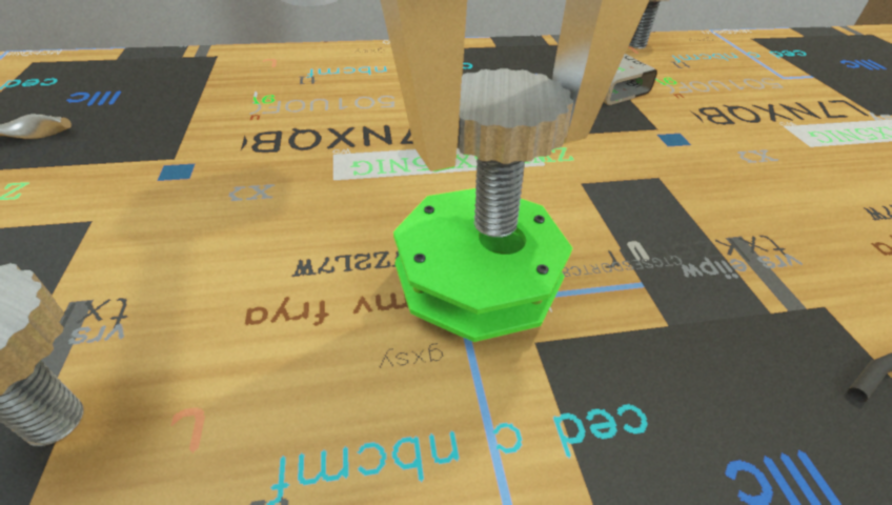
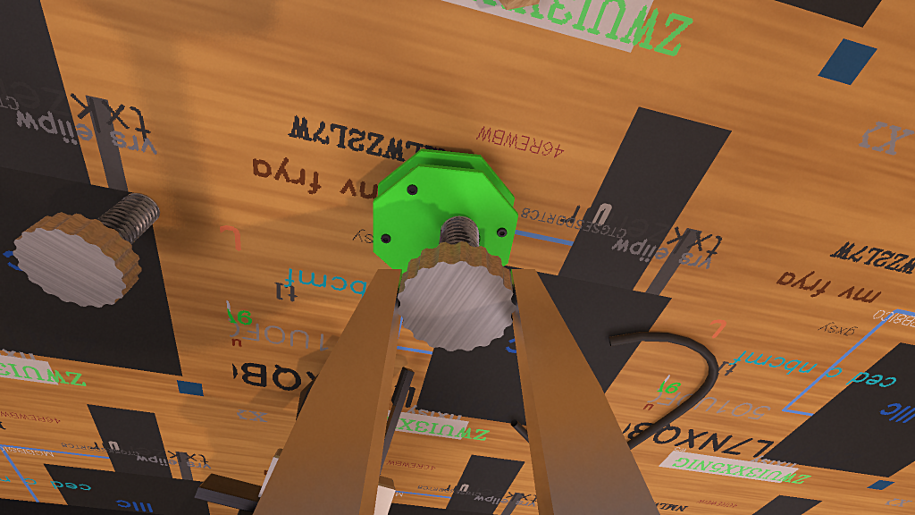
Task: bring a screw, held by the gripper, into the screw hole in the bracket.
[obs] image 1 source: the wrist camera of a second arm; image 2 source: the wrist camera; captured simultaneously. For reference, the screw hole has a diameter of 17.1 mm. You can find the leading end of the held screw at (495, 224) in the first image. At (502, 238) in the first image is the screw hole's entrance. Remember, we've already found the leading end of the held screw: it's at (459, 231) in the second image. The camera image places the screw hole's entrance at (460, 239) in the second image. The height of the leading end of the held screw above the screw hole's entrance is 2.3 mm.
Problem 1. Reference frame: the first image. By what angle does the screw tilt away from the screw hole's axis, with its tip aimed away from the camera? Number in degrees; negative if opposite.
0
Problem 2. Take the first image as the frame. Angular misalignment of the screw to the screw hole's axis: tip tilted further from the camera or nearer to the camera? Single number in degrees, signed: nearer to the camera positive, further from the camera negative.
0
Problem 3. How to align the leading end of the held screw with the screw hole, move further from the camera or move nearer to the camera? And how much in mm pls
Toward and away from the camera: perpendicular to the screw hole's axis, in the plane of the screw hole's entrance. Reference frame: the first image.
nearer, 4.4 mm
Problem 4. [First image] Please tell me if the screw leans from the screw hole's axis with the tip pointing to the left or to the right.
right
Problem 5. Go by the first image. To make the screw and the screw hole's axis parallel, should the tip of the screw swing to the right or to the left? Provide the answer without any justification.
left
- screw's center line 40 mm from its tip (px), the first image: (503, 122)
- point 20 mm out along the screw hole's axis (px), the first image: (509, 192)
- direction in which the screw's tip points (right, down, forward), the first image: [0.01, 0.73, 0.68]
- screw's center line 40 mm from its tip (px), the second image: (456, 292)
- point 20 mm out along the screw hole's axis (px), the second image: (460, 267)
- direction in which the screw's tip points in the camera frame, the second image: [0.03, -0.57, 0.82]
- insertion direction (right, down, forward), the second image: [0.00, -0.60, 0.80]
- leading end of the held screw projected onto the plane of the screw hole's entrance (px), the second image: (459, 228)
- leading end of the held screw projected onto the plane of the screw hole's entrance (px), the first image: (494, 228)
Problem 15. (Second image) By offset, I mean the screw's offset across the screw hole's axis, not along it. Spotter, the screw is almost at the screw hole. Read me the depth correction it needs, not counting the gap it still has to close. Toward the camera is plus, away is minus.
-5.4 mm
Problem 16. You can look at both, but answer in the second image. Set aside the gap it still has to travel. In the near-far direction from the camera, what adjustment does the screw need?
Move it farther from the camera.
